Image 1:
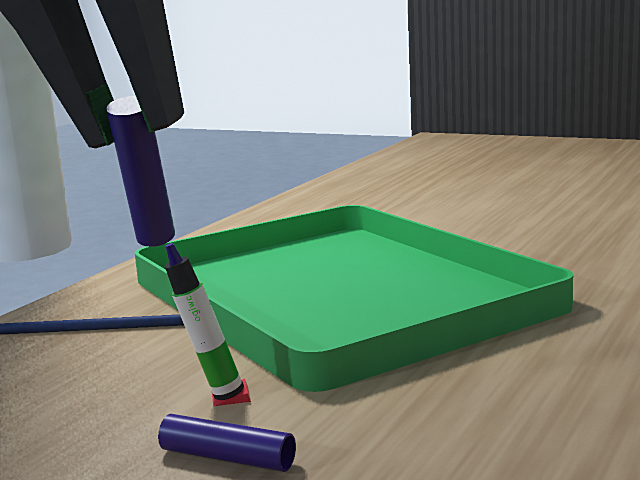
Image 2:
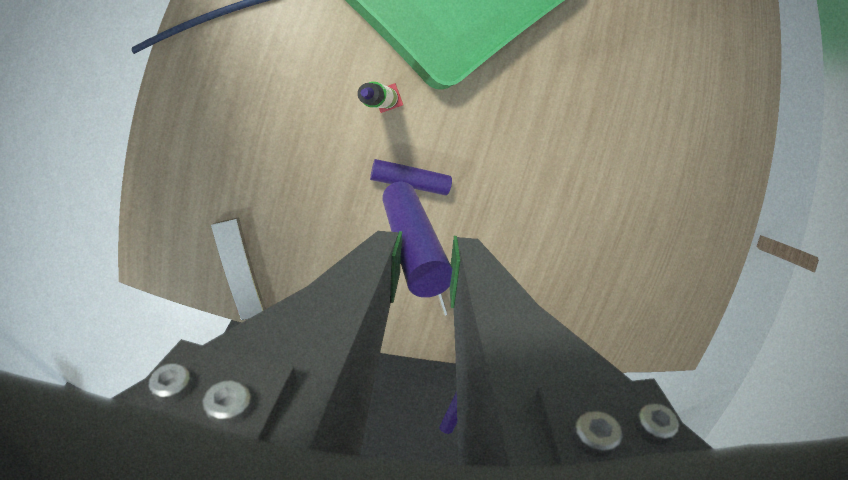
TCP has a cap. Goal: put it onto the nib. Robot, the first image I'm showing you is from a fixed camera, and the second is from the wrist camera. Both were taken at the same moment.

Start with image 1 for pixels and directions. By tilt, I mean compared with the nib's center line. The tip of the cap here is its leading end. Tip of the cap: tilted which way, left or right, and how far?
9° to the left
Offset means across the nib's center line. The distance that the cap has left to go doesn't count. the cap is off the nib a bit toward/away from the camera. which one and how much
toward, 50.0 mm
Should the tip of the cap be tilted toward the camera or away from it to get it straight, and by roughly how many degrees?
Toward the camera, 19°
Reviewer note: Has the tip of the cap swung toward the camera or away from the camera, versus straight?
The tip has swung 19° away from the camera.
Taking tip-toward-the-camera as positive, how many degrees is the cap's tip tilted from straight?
-19 degrees
